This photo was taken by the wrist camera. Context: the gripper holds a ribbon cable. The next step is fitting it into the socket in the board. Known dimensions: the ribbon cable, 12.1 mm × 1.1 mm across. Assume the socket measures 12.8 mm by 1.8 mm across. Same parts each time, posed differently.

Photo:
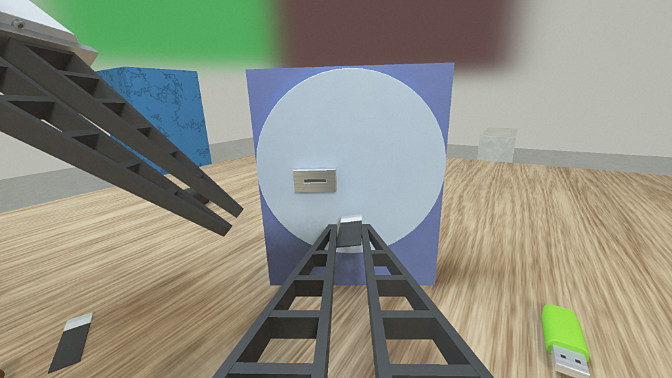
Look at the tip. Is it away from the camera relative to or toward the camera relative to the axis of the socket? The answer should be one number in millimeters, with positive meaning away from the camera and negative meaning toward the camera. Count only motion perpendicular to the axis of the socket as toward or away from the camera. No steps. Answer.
18.5
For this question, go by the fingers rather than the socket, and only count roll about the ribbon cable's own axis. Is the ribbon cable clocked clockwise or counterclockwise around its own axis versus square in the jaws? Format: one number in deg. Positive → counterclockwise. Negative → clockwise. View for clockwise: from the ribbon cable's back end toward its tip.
7.2
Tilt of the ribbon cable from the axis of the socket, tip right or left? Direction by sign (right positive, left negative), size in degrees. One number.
3.8
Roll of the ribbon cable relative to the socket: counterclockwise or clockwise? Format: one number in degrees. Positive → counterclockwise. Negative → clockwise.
7.3
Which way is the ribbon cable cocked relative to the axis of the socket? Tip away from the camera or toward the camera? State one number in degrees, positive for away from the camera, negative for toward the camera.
3.5
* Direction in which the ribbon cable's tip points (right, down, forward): [0.09, -0.23, 0.97]

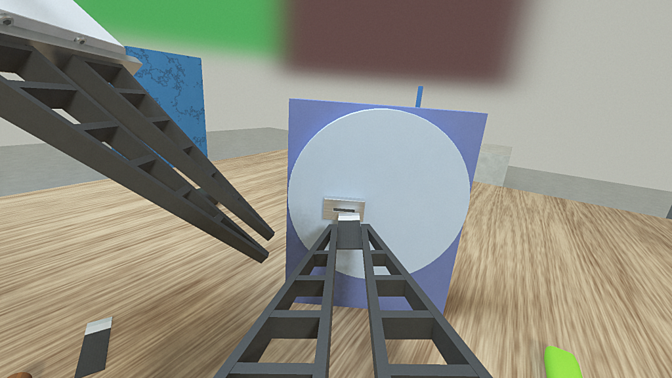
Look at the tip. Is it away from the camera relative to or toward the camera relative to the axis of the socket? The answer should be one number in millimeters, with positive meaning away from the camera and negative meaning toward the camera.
1.1
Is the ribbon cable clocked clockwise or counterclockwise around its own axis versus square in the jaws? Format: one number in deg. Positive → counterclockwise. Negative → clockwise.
0.0
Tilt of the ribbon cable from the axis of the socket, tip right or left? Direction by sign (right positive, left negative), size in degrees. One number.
0.0
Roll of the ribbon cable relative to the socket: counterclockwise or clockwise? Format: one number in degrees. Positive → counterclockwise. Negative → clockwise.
5.7
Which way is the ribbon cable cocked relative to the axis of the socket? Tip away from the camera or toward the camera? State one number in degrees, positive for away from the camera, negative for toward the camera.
0.0
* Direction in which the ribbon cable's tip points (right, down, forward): [0.03, -0.30, 0.95]

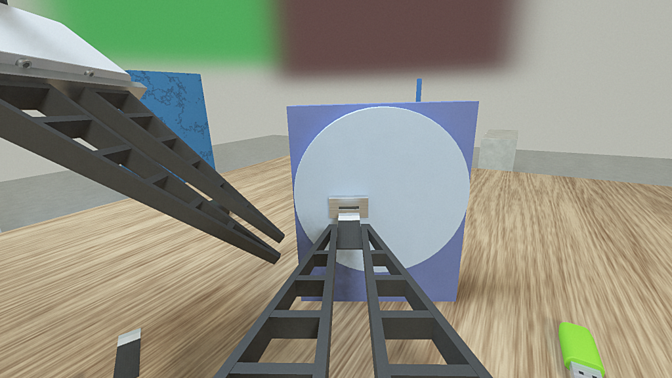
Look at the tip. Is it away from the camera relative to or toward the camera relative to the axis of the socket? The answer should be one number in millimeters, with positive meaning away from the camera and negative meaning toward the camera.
0.0
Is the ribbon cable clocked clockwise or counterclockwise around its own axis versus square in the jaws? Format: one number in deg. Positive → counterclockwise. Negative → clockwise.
0.0
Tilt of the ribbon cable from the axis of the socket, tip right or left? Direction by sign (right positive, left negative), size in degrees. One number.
0.0
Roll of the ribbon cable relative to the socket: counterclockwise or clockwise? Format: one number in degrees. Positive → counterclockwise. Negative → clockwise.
0.0
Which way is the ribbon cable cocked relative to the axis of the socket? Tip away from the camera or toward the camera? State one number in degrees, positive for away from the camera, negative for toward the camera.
0.0
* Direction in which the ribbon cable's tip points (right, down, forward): [0.03, -0.30, 0.95]

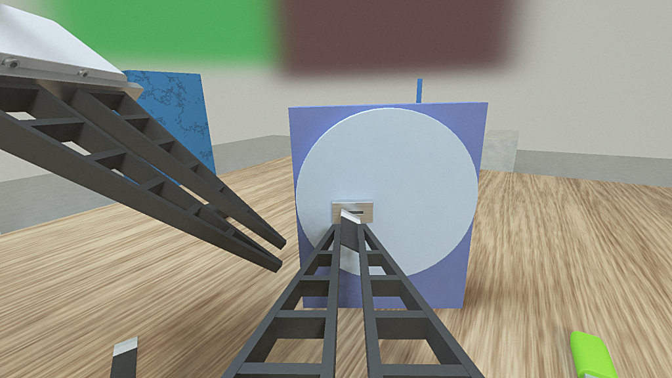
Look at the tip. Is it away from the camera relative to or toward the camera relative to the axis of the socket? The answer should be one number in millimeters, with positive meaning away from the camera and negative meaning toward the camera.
-0.6
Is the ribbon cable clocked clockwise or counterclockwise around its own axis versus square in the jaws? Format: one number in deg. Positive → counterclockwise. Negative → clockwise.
-29.1
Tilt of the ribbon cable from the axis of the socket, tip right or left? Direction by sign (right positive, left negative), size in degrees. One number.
0.0
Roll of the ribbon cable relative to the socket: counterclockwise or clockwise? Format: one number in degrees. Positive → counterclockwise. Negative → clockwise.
-29.1
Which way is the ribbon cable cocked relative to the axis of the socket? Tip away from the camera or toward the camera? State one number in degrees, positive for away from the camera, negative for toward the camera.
0.0
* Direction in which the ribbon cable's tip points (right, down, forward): [0.03, -0.30, 0.95]

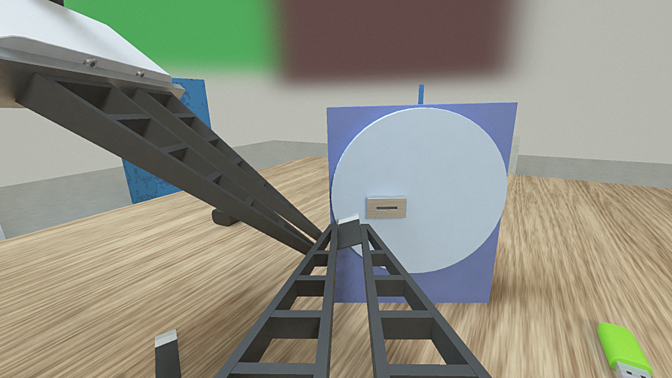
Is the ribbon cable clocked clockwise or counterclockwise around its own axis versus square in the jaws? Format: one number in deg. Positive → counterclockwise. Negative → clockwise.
15.9
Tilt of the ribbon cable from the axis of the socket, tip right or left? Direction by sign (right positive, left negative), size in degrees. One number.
-0.7
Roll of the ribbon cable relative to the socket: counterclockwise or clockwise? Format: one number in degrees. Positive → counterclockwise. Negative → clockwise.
15.9
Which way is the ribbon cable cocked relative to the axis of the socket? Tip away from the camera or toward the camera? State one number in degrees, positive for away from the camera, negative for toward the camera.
2.5
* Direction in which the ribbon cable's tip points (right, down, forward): [0.03, -0.24, 0.97]

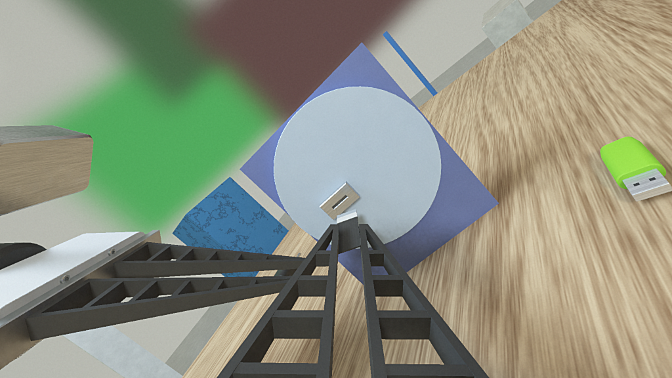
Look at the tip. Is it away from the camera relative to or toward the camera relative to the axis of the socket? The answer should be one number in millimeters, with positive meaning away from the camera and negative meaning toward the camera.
-1.2
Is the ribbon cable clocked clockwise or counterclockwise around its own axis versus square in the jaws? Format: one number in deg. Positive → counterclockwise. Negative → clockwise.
20.1
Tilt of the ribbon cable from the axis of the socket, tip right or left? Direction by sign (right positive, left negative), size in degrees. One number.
-1.6
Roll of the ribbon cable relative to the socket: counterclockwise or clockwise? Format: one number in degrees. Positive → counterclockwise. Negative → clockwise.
-22.1
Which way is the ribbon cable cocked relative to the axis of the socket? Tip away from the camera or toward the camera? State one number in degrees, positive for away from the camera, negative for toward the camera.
-1.5
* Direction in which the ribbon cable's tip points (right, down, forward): [0.01, -0.32, 0.95]

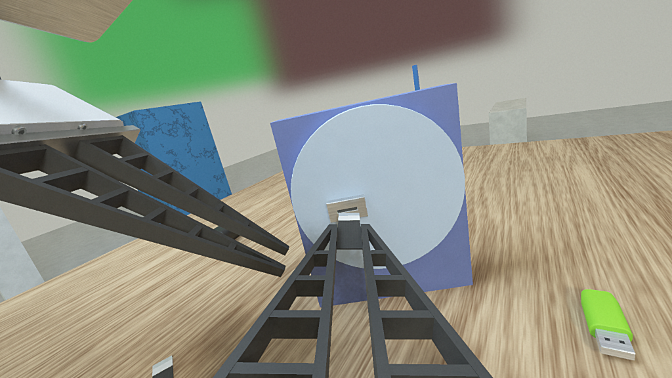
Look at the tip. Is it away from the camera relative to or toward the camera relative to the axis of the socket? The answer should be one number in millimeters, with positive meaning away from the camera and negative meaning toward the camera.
-2.3
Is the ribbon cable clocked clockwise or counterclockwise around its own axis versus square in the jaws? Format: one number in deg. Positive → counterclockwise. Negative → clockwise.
0.0
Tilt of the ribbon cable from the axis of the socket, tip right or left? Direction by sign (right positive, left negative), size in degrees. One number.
0.0
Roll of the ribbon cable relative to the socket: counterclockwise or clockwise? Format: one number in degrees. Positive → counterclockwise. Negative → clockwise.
-10.2
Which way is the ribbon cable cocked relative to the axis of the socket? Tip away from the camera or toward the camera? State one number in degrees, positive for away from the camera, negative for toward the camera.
0.0
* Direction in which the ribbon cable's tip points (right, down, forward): [0.03, -0.30, 0.95]
